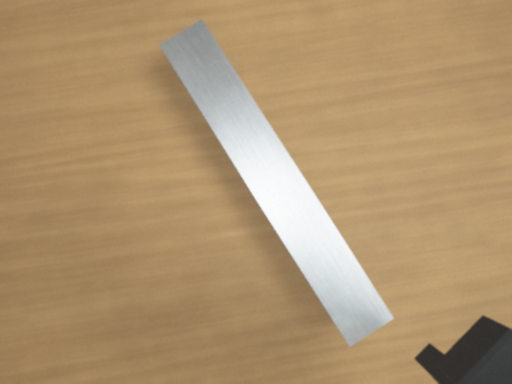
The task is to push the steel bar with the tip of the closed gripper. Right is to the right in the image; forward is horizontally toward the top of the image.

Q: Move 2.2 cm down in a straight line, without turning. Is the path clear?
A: Yes
